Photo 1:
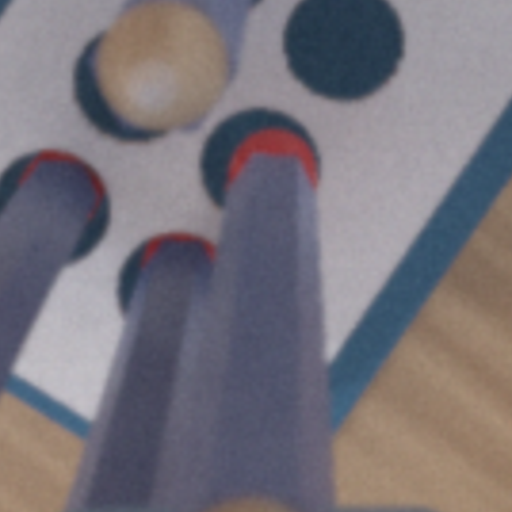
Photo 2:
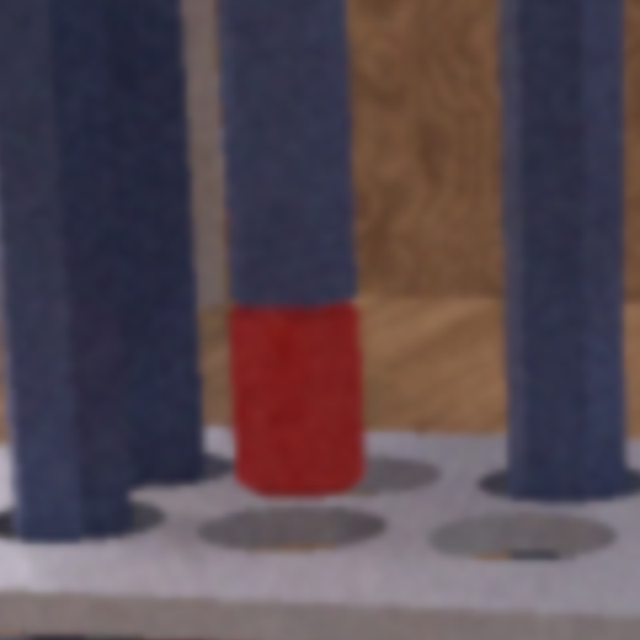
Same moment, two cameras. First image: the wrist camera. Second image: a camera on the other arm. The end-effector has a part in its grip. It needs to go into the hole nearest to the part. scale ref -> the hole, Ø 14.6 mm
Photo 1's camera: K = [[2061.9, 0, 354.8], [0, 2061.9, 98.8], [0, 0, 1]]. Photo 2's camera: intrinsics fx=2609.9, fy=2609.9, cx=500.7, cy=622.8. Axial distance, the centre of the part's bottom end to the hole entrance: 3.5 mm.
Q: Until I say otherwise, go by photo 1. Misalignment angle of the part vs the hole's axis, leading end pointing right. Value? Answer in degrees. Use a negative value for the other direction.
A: 0
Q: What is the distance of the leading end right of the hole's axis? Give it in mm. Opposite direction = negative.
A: 2
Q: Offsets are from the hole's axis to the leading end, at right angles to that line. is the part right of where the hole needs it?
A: yes
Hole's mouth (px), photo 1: (259, 168)
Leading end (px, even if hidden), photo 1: (273, 170)
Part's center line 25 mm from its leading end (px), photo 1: (271, 210)
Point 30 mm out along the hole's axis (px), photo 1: (256, 216)
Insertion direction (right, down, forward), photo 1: [-0.03, -0.13, 0.99]
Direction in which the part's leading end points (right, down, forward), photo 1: [-0.03, -0.13, 0.99]
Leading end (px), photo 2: (301, 487)
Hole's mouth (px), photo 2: (292, 528)
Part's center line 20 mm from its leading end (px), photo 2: (289, 223)
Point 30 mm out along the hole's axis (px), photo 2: (276, 132)
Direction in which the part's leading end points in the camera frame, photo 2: [0.02, 0.96, 0.28]
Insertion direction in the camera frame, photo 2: [0.02, 0.96, 0.28]
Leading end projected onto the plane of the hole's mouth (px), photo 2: (303, 532)
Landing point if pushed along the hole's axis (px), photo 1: (273, 165)
